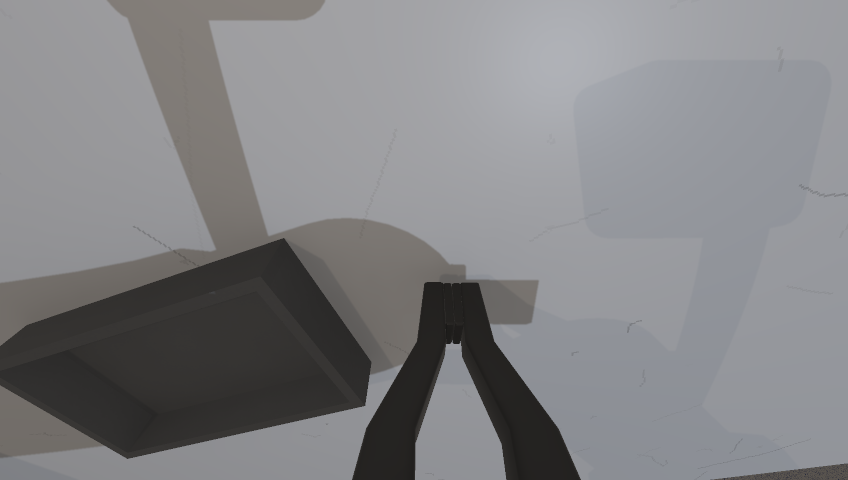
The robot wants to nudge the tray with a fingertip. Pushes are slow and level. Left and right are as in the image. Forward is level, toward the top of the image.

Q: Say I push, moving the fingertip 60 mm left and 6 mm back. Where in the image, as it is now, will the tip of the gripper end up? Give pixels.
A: [265, 307]

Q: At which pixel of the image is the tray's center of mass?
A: [198, 357]

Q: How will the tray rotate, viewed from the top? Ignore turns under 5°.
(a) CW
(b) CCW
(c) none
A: b
